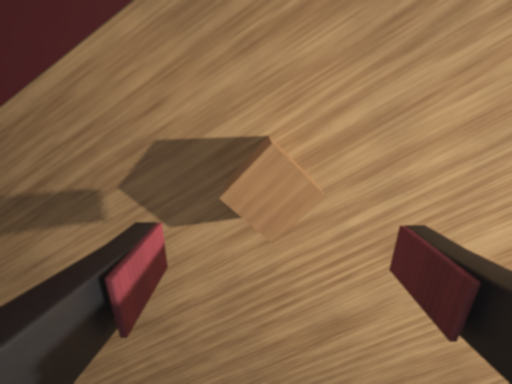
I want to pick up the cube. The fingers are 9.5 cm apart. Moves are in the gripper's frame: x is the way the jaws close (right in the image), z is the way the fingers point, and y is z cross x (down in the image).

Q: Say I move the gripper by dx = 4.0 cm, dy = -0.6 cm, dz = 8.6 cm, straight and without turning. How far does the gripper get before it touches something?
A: About 5.8 cm
